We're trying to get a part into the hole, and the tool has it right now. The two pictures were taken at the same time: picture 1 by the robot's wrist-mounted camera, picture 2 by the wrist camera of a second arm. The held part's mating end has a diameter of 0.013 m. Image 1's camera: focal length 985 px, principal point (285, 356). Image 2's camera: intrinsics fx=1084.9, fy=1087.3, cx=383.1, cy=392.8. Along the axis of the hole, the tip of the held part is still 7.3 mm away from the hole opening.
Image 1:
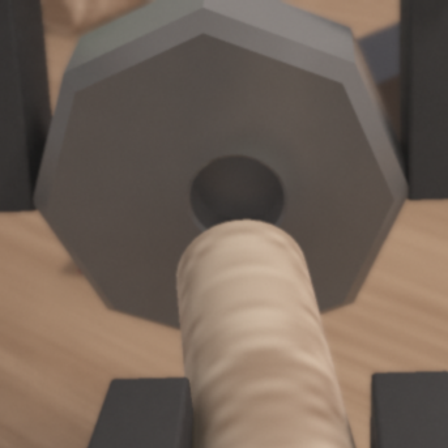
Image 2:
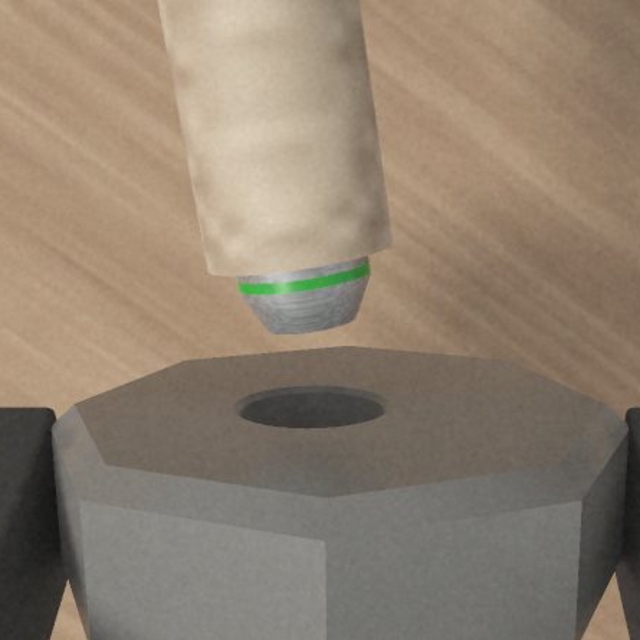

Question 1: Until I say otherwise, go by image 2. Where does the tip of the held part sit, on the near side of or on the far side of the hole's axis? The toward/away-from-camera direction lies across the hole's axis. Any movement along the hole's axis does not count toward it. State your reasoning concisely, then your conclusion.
Image 2: tip at (312, 323), hole at (312, 405)
Image 1: tip at (237, 251), hole at (236, 201)
Let g be the gap along the axis, d the offset away from image 2's camera, and s the offset to the right in image 2
s ≈ 0.1 mm
In image 2 it looks 8.2 mm out along the axis: 0.96 g + 0.27 d = 8.2
In image 1 it looks 7.2 mm out along the axis: 0.5 g + 0.85 d + 0.19 s = 7.2
Solving: g = 7.4 mm, d = 4.1 mm
Answer: far side
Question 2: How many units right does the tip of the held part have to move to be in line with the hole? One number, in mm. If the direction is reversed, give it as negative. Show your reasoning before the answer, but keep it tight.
Tip at (312, 323), hole at (312, 405)
Gap along the axis ≈ 7.3 mm
Pushed straight in, it lands at (313, 394)
Its miss has a component of 1.2 px right
Scale that way ≈ 10.08 px/mm
Offset = 1.2 / 10.08 = 0.1 mm
Answer: -0.1
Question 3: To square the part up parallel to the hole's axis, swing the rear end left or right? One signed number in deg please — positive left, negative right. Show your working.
Tip at (312, 323)
20 mm back along its center line: (278, 117)
If it were straight, that would be at (308, 115)
The difference has a component of 30.0 px left
At about 10.6 px/mm, that's 30.0 / 10.6 = 2.8 mm
Its rear end leans asin(2.8 / 20) = 8° that way, so its tip points right
Answer: -8
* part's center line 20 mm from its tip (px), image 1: (251, 333)
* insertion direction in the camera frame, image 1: [0.01, -0.62, 0.78]
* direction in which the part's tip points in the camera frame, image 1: [-0.13, -0.61, 0.78]
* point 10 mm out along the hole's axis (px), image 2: (310, 304)
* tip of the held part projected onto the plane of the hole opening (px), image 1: (239, 225)
